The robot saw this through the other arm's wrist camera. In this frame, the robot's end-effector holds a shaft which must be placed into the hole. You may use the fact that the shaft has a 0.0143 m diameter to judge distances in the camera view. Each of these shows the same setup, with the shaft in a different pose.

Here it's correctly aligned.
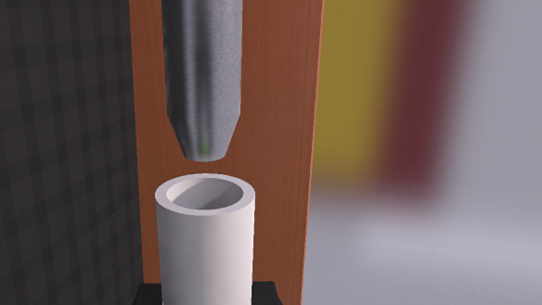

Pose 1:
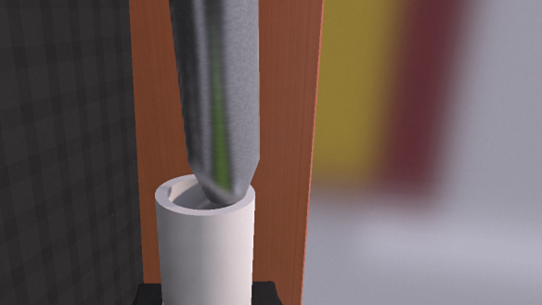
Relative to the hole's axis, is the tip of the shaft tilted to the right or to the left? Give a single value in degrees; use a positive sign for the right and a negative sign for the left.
3.5

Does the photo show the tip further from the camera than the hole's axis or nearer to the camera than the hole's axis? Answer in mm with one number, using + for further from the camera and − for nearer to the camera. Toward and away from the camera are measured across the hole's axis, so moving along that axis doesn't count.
-2.0

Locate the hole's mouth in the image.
x=205, y=192

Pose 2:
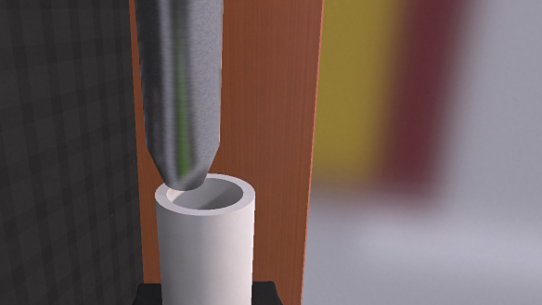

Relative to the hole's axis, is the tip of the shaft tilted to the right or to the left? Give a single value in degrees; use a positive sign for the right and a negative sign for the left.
-0.7

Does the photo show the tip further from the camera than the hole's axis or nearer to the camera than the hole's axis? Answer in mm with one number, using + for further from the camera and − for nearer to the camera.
-1.3

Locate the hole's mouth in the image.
x=205, y=192

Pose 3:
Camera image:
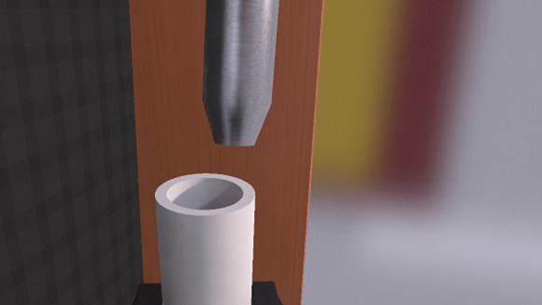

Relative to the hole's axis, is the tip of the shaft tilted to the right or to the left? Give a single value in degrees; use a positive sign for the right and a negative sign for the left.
-2.8

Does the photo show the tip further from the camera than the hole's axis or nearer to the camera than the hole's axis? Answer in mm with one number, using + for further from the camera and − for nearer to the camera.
5.4

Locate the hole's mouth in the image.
x=205, y=192
